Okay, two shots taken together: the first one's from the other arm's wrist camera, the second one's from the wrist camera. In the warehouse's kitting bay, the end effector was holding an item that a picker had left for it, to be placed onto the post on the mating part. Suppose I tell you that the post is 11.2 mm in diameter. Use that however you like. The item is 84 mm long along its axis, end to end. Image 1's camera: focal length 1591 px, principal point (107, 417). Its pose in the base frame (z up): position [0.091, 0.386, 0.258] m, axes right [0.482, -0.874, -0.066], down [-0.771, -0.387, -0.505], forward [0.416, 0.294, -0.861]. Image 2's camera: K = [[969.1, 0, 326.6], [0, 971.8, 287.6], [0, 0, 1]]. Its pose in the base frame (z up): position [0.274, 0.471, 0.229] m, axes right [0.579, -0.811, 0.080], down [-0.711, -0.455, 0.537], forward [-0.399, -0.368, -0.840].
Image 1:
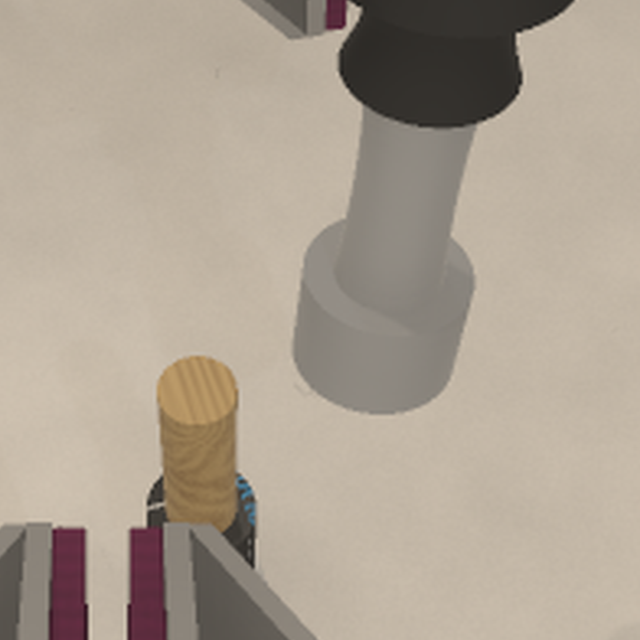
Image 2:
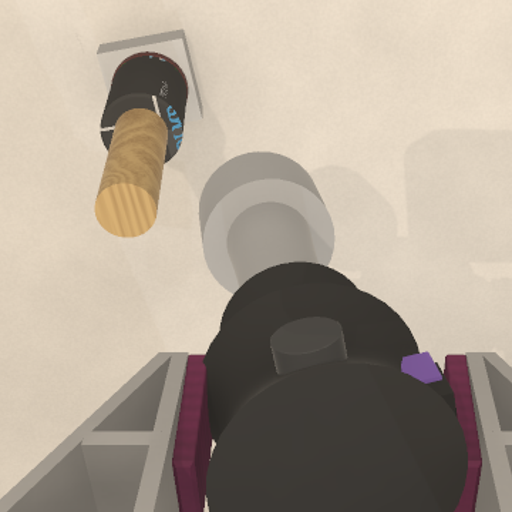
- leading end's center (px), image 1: (372, 353)
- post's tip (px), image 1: (197, 390)
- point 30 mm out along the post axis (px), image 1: (192, 262)
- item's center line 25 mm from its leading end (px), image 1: (398, 222)
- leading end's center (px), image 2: (259, 210)
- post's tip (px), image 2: (125, 210)
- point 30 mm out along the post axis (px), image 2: (107, 300)
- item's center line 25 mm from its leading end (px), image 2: (275, 263)
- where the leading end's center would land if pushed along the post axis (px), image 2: (259, 203)
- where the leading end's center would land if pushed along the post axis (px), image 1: (371, 363)
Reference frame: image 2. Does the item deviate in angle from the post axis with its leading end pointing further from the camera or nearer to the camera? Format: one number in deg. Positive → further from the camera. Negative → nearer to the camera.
9
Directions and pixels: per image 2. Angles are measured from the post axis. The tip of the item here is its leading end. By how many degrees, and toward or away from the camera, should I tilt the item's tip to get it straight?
9 degrees, toward the camera.
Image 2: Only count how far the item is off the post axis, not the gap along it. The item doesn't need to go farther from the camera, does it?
Yes, it does.
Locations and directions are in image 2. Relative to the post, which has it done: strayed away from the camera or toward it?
toward
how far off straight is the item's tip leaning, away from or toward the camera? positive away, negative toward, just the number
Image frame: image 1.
-9°
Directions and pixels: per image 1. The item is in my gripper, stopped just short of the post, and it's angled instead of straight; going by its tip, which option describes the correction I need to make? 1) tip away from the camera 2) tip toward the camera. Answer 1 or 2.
1
